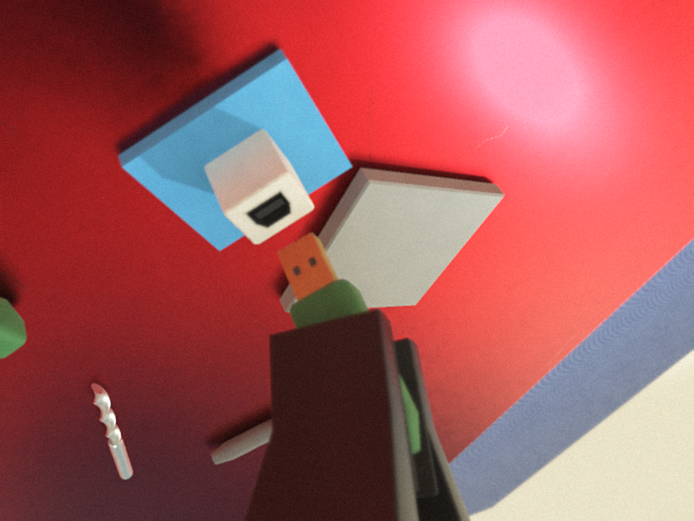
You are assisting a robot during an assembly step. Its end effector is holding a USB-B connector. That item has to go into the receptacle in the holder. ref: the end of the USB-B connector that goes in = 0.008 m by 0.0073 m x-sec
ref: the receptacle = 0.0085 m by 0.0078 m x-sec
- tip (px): (301, 248)
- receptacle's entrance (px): (271, 211)
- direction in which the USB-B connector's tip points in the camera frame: [-0.39, -0.82, 0.42]
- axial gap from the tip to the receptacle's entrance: 12.3 mm
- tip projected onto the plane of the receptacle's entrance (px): (279, 205)

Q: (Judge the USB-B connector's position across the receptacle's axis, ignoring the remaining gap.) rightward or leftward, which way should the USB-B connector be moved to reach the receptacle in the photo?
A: leftward

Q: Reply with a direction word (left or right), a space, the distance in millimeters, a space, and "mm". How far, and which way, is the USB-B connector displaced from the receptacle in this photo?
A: right 2.1 mm

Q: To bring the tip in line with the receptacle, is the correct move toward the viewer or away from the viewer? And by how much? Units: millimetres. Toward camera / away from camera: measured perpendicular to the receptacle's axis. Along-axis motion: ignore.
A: 0.7 mm away

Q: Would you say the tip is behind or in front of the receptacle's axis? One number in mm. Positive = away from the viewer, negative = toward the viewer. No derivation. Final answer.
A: -0.7

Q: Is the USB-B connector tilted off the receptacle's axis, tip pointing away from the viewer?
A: no

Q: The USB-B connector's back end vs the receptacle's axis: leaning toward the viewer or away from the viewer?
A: away
